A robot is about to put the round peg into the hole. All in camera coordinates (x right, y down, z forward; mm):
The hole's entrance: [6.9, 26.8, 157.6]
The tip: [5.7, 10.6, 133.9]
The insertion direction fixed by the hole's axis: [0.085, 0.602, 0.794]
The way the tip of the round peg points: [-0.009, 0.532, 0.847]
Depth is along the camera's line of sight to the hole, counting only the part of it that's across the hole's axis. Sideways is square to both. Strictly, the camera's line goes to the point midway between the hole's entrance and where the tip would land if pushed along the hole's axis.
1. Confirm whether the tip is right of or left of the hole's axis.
Right
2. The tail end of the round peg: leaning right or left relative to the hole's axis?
Right
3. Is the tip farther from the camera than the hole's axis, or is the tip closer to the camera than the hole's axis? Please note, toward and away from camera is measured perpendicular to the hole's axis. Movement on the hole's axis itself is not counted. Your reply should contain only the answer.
Closer
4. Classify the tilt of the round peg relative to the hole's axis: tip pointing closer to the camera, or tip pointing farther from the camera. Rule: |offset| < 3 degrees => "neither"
Farther
